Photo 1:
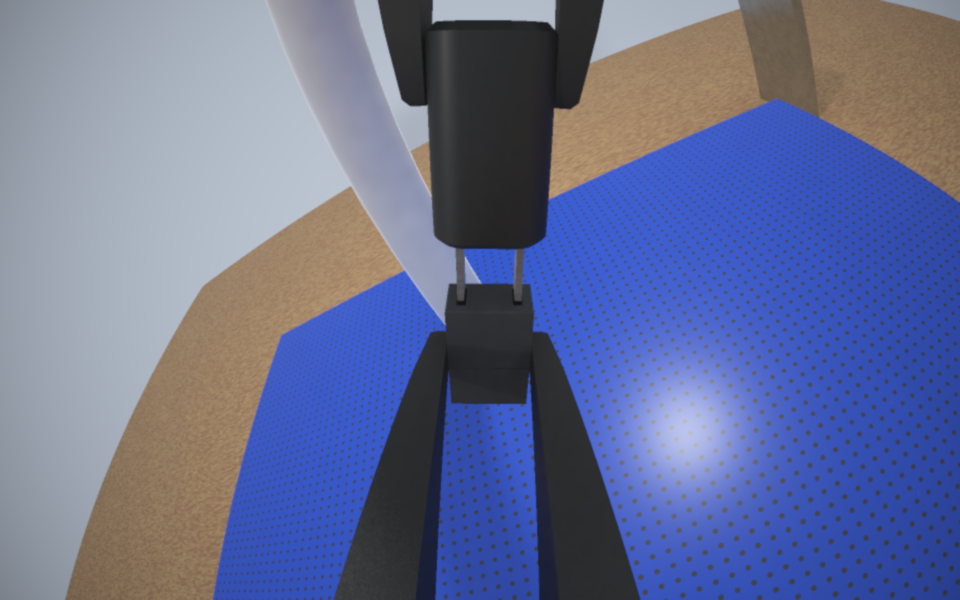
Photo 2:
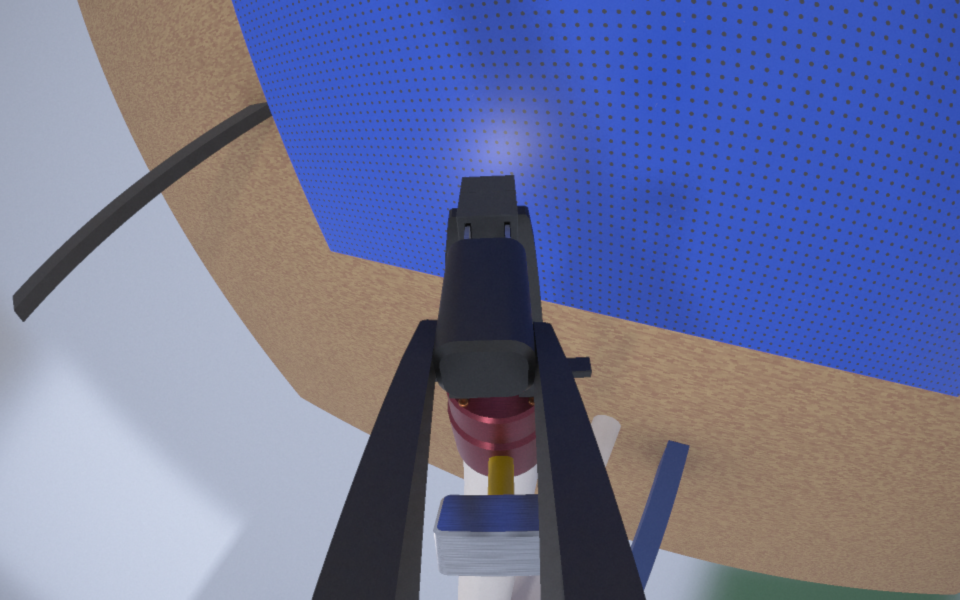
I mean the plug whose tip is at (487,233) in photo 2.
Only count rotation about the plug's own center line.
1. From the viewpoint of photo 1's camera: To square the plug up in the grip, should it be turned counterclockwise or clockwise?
Clockwise
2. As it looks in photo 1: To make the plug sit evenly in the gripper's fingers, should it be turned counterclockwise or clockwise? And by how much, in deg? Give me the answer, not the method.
4° clockwise
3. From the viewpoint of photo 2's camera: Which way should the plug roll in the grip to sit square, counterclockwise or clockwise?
Clockwise
